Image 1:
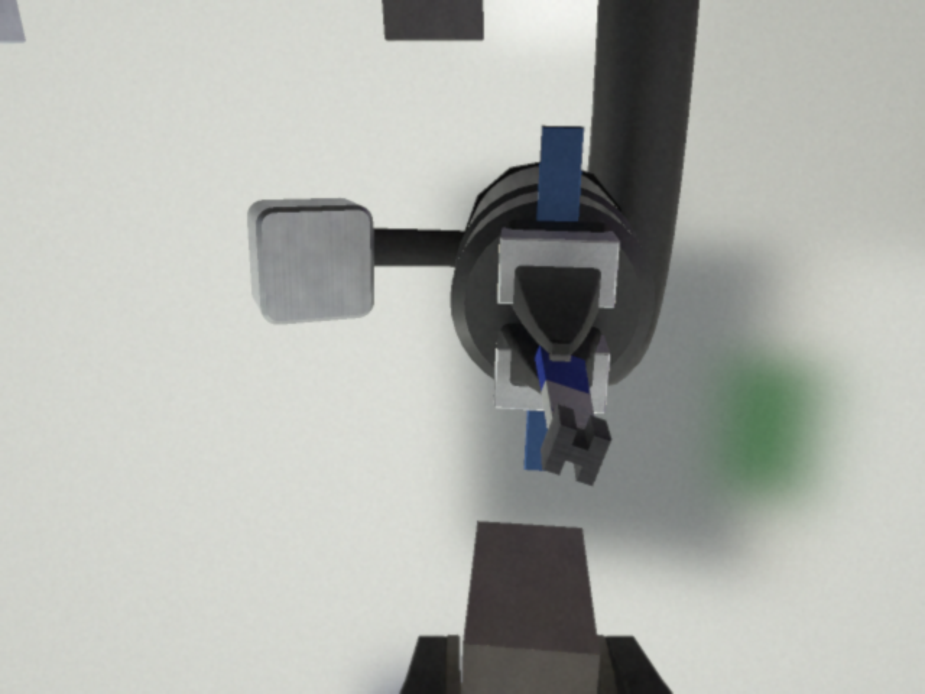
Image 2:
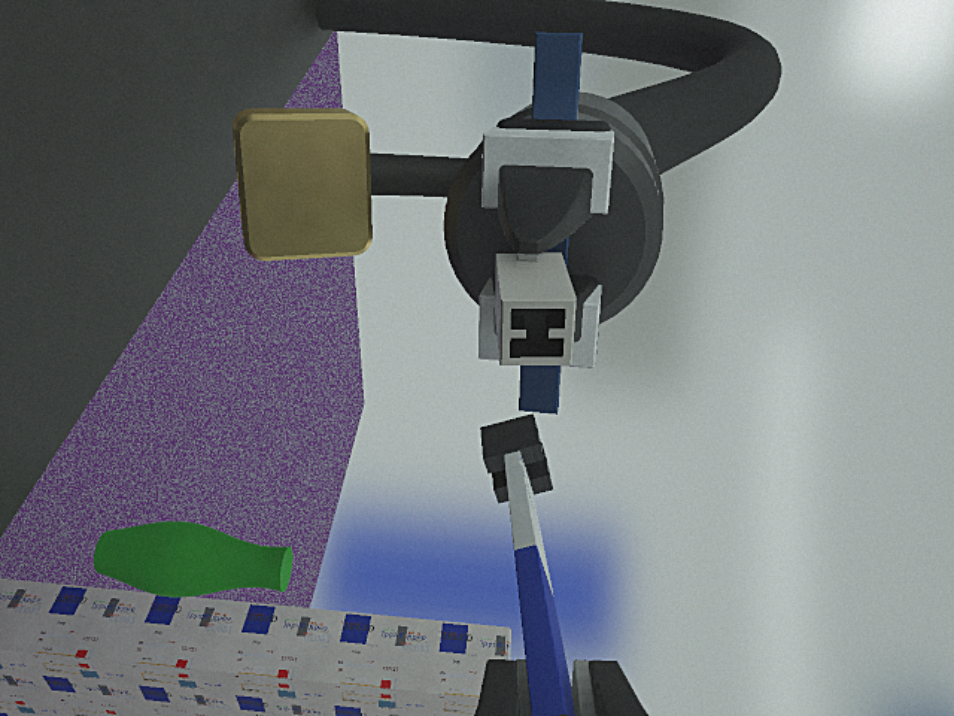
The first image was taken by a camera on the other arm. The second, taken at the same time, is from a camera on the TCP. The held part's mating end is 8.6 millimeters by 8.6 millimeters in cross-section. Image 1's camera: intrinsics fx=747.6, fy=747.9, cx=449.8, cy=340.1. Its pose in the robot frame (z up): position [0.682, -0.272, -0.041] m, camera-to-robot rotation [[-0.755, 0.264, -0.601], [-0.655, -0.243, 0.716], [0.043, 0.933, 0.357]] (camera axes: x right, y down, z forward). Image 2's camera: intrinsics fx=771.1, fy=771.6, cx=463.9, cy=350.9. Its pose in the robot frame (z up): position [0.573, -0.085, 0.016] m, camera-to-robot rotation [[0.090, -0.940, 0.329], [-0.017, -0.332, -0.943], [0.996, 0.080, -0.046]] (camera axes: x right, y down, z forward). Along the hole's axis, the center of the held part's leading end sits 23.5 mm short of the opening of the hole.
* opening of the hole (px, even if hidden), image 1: [527, 568]
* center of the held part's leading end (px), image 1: [576, 455]
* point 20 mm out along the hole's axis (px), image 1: [526, 494]
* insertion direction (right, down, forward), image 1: [-0.10, 0.29, -0.95]
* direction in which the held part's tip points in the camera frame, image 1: [-0.09, 0.26, -0.96]
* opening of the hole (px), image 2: [537, 333]
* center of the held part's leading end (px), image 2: [513, 441]
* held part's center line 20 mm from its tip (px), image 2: [526, 523]
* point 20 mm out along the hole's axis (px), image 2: [548, 388]
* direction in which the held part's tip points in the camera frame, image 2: [-0.03, -0.45, 0.89]
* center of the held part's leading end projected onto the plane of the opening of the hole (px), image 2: [506, 370]
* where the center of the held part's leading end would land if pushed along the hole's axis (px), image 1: [588, 535]
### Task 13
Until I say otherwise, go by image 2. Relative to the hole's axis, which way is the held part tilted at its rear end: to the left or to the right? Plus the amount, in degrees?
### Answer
2° right
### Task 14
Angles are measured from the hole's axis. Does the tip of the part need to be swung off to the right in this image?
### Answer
Yes.
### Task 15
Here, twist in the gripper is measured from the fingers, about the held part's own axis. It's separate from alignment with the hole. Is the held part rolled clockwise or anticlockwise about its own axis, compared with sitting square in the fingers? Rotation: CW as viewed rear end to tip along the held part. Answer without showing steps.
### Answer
anticlockwise
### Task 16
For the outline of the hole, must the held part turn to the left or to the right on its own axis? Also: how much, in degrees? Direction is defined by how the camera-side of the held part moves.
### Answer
16° right
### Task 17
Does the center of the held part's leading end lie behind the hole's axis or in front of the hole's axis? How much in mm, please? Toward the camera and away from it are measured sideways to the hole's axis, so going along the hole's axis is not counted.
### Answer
7 mm behind
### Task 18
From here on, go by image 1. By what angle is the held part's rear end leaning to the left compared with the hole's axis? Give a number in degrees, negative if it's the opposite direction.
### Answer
0
